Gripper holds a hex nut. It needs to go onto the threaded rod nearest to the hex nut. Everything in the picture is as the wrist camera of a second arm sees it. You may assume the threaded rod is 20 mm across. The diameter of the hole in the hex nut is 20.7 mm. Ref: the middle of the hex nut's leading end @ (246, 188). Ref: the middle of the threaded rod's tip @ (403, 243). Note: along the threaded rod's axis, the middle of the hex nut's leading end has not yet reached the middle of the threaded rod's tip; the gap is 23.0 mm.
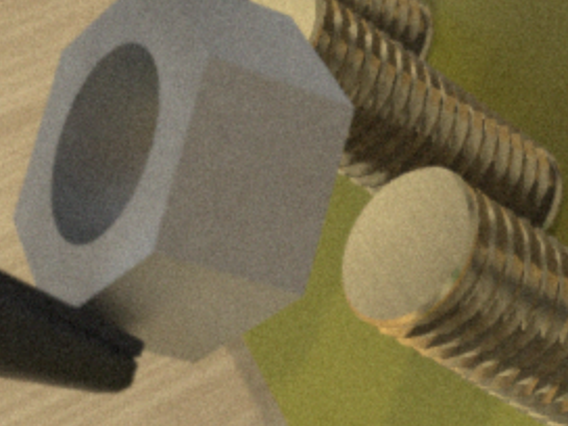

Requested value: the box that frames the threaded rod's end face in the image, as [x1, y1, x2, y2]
[342, 169, 468, 319]
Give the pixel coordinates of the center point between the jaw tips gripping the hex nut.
(181, 179)
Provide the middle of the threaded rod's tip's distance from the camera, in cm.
19.3 cm
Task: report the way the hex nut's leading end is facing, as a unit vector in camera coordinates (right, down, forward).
[0.81, 0.29, 0.50]
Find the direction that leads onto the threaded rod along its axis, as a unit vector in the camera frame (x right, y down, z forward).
[0.68, 0.45, 0.58]
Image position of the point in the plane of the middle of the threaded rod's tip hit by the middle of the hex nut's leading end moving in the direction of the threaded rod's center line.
(390, 274)
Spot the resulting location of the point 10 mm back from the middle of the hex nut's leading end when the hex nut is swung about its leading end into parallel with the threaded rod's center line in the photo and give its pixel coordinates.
(176, 146)
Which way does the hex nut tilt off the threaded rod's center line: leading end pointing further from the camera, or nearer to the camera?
nearer
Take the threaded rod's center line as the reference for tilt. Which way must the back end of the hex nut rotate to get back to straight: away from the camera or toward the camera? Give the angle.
Toward the camera, 5.1°
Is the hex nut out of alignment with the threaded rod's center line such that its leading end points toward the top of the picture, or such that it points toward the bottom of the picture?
up
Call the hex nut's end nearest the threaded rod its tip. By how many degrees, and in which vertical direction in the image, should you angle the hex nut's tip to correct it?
11.3° down
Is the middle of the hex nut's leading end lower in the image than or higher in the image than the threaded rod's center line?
lower
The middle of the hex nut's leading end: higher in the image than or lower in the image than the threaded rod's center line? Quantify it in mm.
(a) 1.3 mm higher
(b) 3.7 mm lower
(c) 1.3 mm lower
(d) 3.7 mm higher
b
